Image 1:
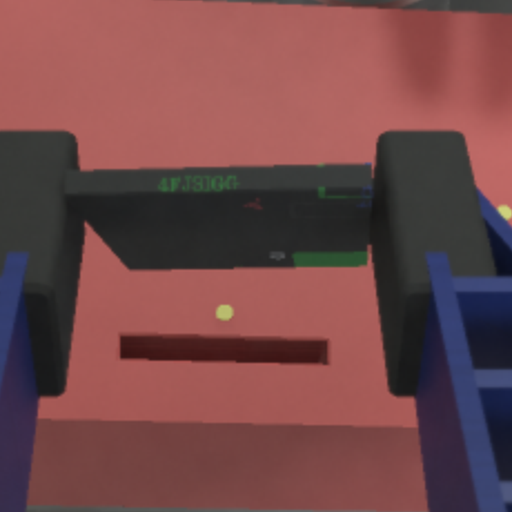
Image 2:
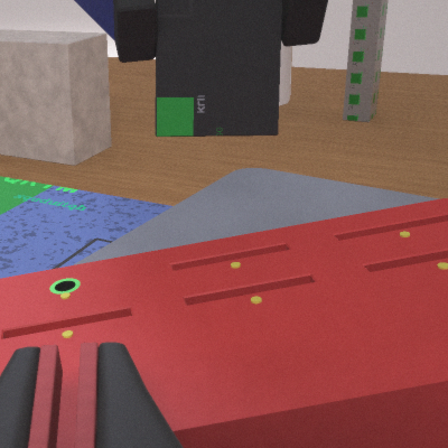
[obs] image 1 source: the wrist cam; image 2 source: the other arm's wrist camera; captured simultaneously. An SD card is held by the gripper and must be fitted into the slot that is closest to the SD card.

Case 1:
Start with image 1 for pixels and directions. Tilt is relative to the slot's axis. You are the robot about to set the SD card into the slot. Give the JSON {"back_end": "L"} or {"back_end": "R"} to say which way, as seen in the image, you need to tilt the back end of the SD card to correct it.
{"back_end": "R"}
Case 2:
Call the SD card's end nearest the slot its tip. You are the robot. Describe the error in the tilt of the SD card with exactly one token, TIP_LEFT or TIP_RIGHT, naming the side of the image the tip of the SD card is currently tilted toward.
TIP_RIGHT
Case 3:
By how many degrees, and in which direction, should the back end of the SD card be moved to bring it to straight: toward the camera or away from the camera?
14°, away from the camera
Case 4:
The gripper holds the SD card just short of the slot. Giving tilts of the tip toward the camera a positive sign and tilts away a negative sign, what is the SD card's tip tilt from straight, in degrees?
-14°
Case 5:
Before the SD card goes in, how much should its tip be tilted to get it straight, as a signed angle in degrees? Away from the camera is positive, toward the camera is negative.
-14°
